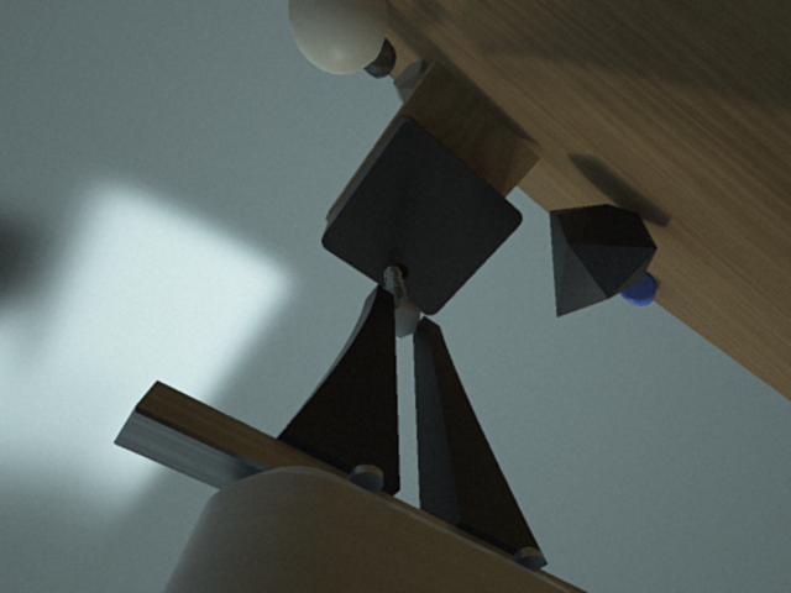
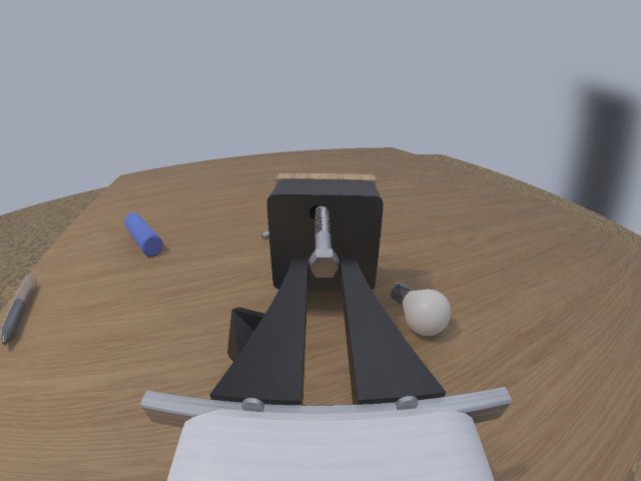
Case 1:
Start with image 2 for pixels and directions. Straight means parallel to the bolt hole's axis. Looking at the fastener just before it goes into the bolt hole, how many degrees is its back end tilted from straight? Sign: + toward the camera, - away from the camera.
-6°
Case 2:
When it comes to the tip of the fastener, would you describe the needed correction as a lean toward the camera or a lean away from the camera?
Away
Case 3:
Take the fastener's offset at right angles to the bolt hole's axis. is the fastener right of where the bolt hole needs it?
yes
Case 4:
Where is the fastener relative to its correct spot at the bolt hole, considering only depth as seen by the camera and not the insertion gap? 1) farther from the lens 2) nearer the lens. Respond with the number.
2
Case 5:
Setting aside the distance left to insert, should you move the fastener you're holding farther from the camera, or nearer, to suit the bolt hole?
Farther
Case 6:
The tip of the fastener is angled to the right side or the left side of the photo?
It is angled to the left side.
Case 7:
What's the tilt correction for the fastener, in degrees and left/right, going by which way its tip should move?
3° right
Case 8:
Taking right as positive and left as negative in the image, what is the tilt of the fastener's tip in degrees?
-3°
